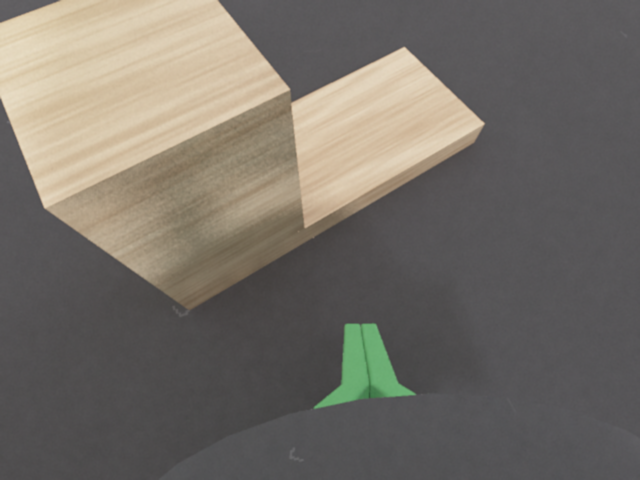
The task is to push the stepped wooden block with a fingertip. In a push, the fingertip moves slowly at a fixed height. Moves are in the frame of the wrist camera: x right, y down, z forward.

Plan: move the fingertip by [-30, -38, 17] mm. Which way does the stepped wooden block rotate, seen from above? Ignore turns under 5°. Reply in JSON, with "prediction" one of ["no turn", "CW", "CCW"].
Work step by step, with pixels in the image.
The push goes from [360, 338] to [259, 204].
In the image, it goes mostly up.
The center of mass is at [232, 157]. Projected to the push's height, it's at [242, 182].
The push's line passes through the center of mass.
Pushing up, through the center of mass, slides it with almost no turn.
Answer: {"prediction": "no turn"}
